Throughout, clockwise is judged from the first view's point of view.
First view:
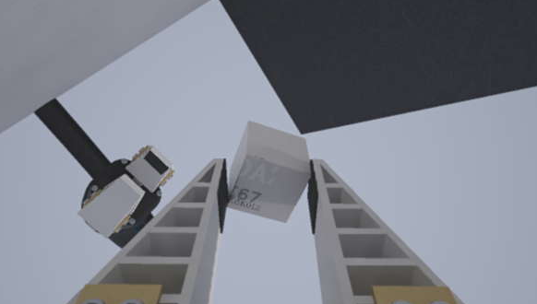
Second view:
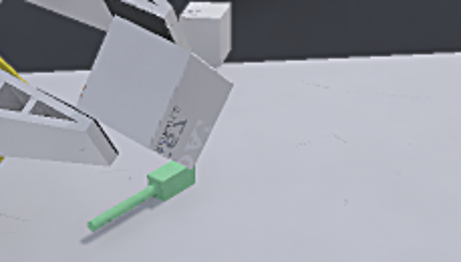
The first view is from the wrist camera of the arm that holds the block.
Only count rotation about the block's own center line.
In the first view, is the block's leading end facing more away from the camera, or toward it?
away

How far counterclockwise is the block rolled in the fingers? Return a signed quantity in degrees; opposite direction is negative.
-20

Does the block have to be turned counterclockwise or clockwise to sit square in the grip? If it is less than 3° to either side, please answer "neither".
counterclockwise
